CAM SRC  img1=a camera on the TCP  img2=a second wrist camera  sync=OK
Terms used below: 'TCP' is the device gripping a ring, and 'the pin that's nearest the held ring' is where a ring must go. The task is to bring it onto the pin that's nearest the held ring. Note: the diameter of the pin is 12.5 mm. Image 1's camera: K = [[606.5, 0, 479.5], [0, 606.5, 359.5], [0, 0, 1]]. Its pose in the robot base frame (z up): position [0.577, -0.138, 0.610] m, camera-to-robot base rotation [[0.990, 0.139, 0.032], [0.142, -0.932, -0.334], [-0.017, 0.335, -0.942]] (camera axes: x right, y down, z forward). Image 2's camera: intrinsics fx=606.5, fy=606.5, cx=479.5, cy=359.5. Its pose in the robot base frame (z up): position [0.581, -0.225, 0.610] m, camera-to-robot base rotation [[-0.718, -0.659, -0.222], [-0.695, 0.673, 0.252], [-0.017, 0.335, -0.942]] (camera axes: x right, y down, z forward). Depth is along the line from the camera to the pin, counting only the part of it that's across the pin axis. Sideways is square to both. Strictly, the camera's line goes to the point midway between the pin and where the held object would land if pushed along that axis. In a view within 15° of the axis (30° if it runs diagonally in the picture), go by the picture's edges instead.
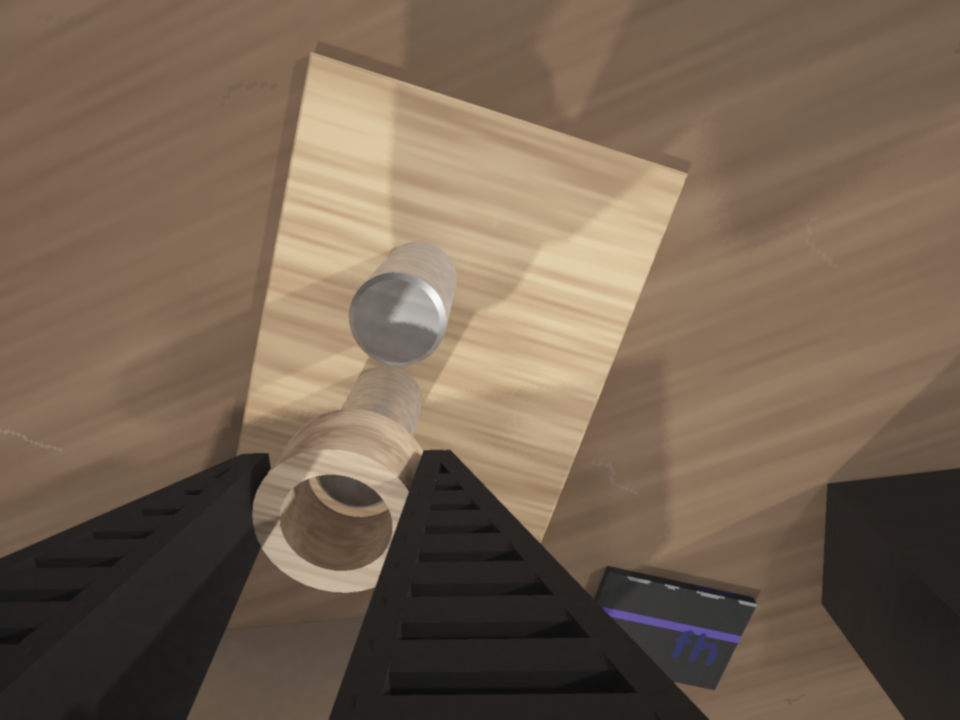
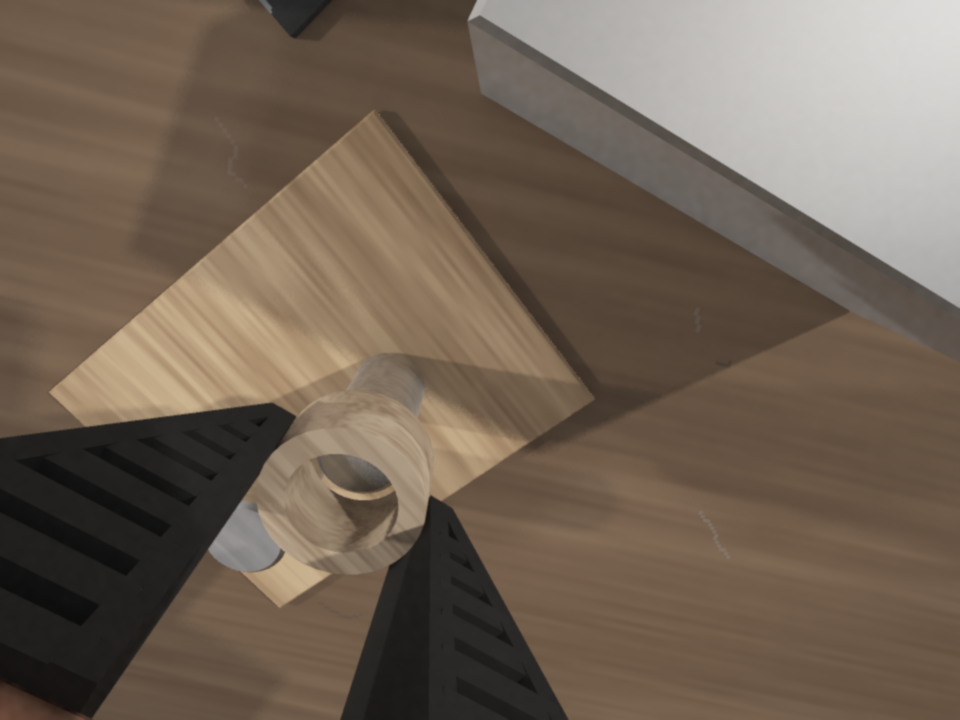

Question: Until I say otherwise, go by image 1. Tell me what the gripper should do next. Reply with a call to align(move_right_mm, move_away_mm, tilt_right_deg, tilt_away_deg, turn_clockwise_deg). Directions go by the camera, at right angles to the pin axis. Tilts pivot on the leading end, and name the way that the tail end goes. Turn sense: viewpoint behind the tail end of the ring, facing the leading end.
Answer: align(-0.1, -0.2, 0, 0, 0)
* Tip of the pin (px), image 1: (357, 472)
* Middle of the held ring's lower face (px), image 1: (356, 474)
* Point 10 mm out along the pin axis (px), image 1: (340, 513)
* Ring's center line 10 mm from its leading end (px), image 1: (339, 516)
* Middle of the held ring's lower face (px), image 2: (360, 457)
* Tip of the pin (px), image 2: (360, 457)
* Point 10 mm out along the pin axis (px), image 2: (343, 497)
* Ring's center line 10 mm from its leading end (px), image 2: (344, 497)
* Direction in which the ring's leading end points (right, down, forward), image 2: [0.01, -0.34, 0.94]
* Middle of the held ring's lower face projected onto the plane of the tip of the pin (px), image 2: (360, 456)
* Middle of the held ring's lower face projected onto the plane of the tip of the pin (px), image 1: (356, 473)
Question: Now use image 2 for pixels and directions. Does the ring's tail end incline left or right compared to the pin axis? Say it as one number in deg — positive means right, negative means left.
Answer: 0.2
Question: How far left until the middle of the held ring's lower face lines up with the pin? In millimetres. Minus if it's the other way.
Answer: 0.1
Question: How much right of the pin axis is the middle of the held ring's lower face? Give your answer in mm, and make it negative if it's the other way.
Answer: 0.1
